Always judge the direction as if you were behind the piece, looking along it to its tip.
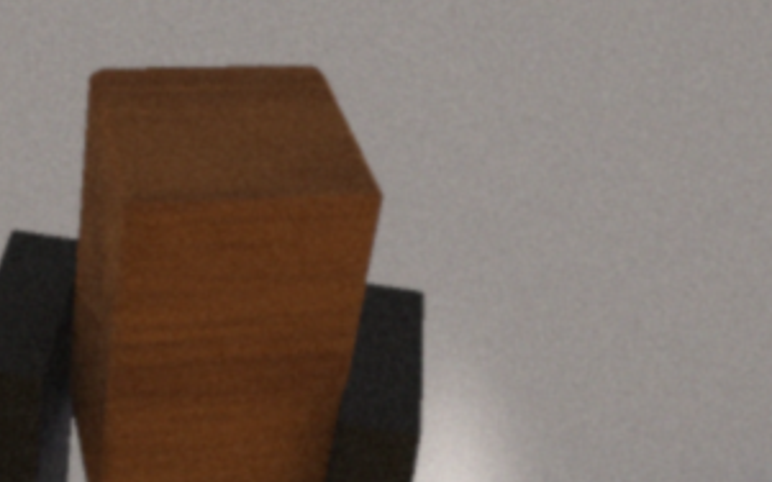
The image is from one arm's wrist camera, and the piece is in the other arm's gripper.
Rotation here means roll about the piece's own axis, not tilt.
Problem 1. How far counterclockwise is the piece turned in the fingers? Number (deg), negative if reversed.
-18
